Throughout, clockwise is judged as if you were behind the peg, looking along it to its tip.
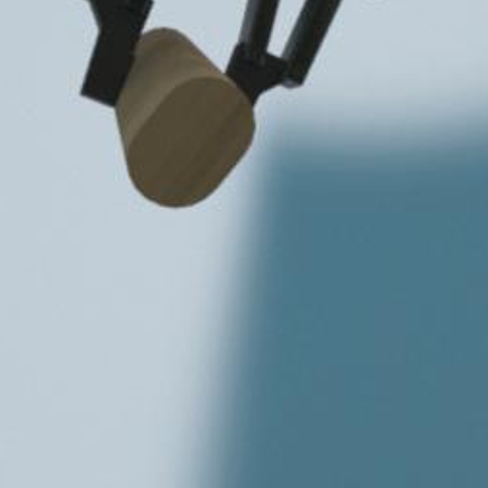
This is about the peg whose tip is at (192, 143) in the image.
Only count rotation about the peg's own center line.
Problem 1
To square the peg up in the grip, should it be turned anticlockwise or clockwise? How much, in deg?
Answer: Clockwise, 15°
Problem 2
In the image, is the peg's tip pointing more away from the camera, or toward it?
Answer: Toward
